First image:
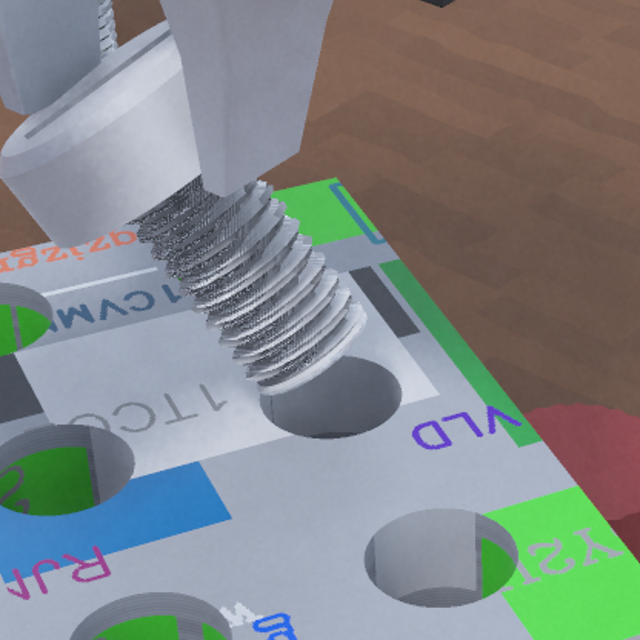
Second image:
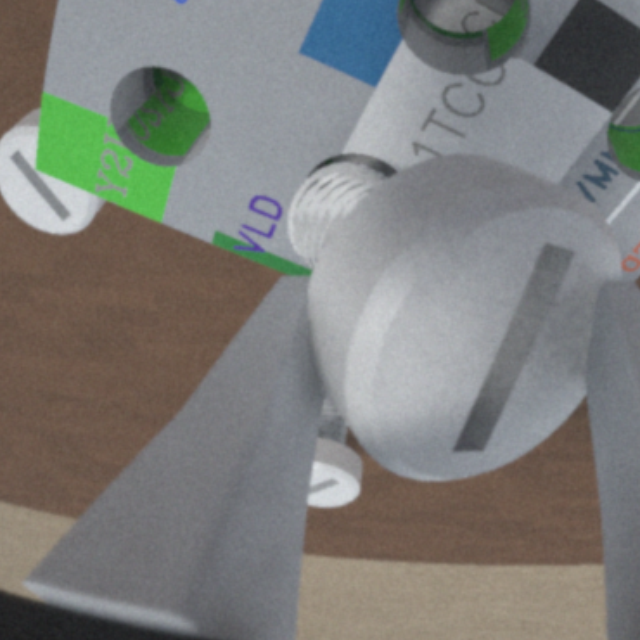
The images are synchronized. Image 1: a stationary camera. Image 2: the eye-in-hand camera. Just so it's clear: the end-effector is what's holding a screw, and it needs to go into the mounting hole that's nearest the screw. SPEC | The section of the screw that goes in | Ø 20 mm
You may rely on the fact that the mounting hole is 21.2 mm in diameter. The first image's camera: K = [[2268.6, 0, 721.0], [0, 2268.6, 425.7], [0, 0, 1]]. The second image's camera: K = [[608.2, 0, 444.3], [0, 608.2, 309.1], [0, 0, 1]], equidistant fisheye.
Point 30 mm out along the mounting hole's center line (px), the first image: (320, 226)
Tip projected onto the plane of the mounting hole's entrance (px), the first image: (318, 411)
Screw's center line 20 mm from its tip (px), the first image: (231, 247)
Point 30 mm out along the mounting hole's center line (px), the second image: (329, 311)
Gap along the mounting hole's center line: 10.5 mm
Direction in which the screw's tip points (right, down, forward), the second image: [-0.52, -0.43, 0.74]
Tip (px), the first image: (314, 354)

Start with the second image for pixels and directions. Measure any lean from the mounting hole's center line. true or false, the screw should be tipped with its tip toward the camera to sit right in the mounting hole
true
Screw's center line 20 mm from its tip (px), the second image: (392, 257)

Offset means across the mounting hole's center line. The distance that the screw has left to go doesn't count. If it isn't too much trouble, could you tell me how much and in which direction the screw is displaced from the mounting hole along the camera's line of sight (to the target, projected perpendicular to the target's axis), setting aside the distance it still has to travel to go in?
3.6 mm toward the camera

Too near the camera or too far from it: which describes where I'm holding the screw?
Too near the camera.
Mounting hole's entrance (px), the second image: (356, 202)
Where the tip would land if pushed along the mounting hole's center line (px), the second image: (349, 183)
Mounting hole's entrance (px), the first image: (331, 396)
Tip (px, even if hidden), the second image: (339, 215)

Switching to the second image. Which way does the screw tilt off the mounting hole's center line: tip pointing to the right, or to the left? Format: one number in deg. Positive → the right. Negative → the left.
-27

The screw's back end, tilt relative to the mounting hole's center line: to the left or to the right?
Right

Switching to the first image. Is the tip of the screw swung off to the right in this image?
Yes.

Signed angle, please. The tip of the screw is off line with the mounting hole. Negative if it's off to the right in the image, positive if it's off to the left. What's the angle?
-32°
